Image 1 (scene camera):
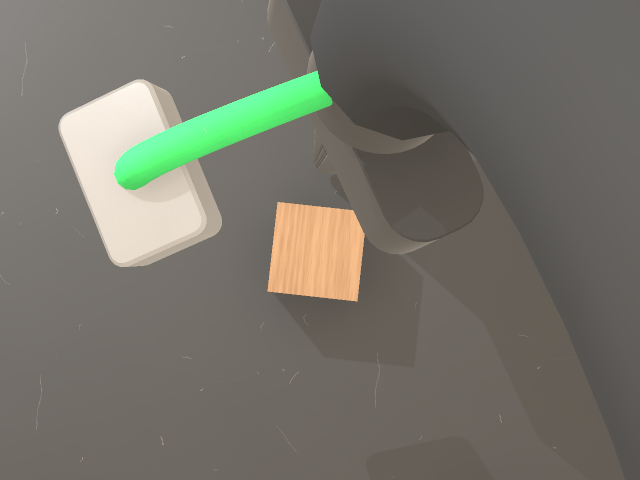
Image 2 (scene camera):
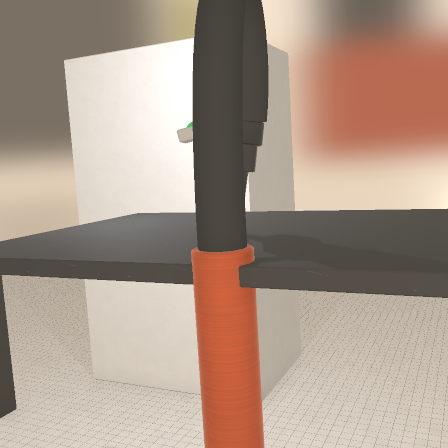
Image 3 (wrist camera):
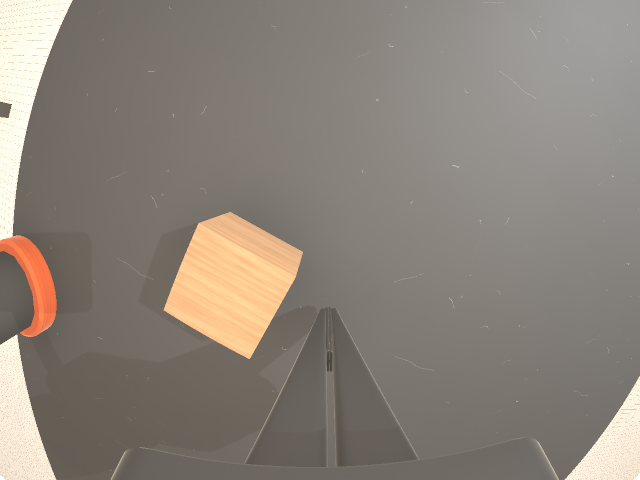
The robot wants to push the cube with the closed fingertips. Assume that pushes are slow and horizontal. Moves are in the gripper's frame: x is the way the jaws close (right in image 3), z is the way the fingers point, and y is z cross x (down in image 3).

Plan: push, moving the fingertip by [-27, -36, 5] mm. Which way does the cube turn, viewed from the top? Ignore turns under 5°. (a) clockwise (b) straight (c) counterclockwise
c
